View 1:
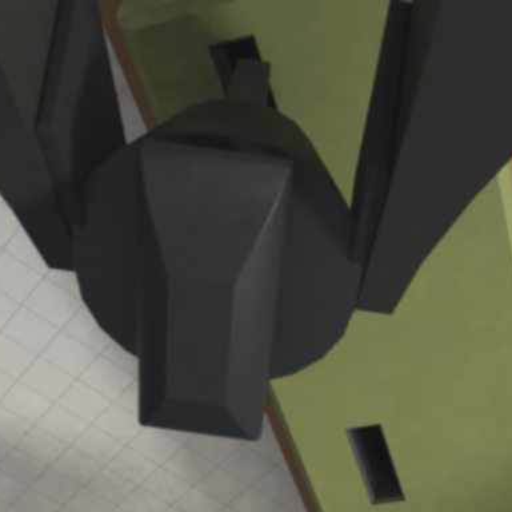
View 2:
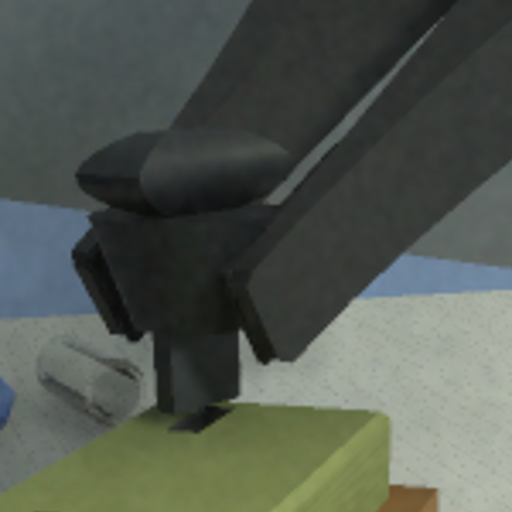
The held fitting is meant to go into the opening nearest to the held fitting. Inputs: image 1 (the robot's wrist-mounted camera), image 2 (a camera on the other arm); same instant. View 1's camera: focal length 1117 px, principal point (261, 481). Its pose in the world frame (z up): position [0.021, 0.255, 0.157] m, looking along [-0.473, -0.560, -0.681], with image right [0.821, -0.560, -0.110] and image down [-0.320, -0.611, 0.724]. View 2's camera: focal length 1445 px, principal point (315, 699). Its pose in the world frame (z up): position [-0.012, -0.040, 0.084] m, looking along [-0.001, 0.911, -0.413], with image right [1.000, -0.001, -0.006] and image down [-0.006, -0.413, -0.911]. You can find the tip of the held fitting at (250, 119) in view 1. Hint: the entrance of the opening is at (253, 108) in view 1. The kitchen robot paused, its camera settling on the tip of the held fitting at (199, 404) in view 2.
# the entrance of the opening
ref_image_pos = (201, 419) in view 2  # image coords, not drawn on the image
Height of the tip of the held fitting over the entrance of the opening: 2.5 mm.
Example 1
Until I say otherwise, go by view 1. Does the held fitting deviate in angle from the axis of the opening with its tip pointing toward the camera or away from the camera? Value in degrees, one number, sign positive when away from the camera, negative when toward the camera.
-0.6

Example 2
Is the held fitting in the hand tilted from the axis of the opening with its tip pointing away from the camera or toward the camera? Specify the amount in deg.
Toward, 0.6 degrees
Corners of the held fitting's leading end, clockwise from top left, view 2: (159, 412), (222, 394), (239, 397), (175, 415)
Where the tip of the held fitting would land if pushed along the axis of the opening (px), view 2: (200, 419)
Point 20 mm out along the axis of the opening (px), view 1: (234, 195)

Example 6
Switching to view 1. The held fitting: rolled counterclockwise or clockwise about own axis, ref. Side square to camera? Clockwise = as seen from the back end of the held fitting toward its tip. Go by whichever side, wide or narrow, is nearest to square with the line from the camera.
Counterclockwise
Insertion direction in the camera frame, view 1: [0.11, -0.72, 0.68]

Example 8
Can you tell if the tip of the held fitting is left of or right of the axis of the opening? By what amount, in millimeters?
Left, 0.1 mm

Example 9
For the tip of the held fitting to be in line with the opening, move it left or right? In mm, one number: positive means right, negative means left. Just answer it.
+0.1
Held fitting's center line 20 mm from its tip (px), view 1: (229, 210)
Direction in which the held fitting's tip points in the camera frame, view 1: [0.11, -0.73, 0.67]
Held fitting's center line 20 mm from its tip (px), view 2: (194, 283)

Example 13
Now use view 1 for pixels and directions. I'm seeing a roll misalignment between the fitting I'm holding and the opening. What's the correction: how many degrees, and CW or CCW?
22.5° CCW

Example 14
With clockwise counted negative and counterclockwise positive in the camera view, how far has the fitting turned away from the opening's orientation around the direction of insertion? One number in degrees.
-22.5°

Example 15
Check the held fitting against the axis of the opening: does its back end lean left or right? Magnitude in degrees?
Left, 0.1 degrees
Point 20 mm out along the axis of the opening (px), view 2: (196, 299)
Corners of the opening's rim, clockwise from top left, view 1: (214, 50), (250, 40), (290, 163), (257, 171)
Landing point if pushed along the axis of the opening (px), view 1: (252, 109)
